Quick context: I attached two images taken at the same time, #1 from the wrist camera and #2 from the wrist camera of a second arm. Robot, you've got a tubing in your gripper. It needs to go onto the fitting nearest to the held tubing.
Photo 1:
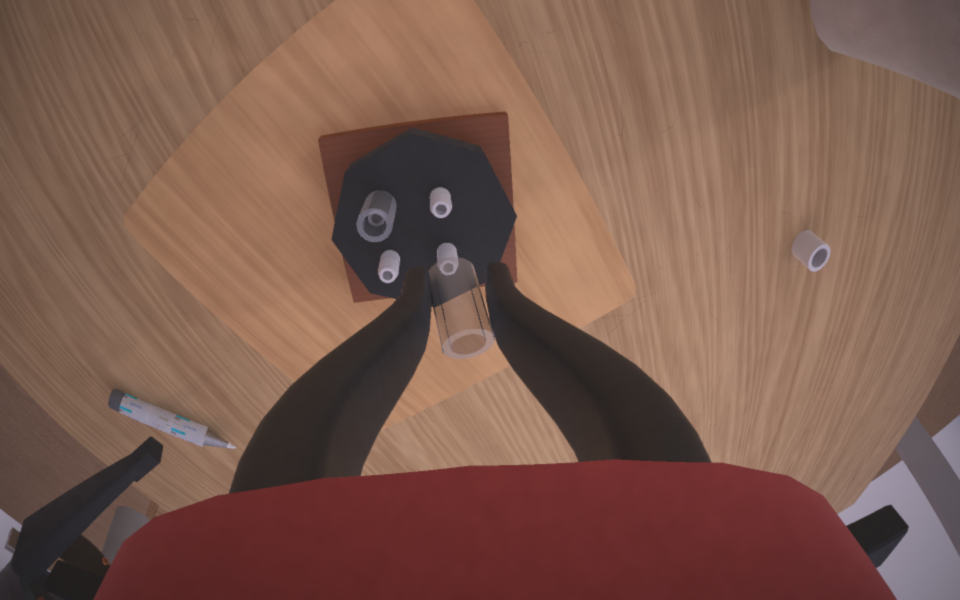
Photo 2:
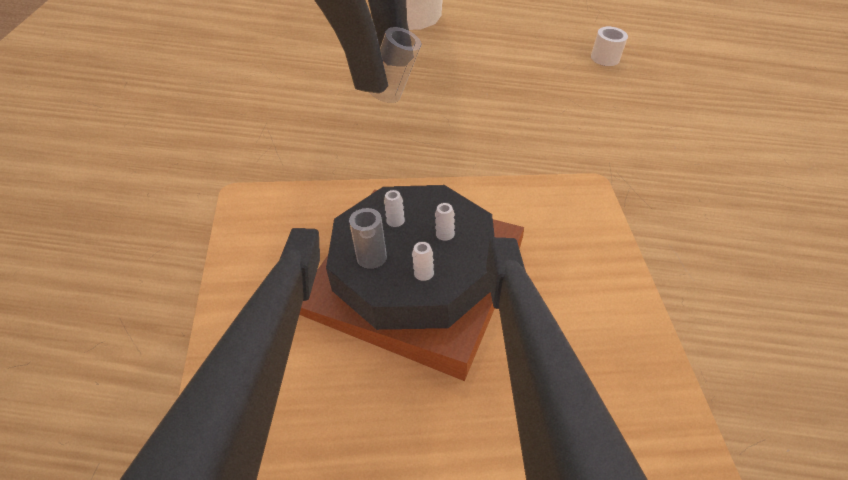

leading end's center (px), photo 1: [450, 273]
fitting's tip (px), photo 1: [441, 209]
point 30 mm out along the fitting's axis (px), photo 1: [443, 235]
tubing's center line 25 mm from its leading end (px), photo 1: [467, 339]
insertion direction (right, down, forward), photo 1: [-0.11, -0.50, 0.86]
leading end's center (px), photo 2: [384, 91]
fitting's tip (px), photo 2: [392, 195]
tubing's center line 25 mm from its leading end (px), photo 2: [402, 42]
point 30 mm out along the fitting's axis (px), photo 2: [387, 147]
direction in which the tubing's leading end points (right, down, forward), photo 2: [-0.34, 0.60, 0.72]
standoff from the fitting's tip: 59 mm
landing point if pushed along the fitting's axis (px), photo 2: [395, 194]
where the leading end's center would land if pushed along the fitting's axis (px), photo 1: [444, 211]
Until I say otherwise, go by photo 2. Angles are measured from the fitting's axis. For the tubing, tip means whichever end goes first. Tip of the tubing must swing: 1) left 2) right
2
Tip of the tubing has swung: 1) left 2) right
1
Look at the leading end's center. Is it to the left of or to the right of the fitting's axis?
right
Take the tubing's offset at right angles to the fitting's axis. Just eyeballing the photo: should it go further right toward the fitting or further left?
It should go further left.
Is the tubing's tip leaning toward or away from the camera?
It's leaning away from the camera.
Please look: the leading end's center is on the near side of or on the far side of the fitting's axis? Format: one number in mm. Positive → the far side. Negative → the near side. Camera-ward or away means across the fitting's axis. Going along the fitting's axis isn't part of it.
1
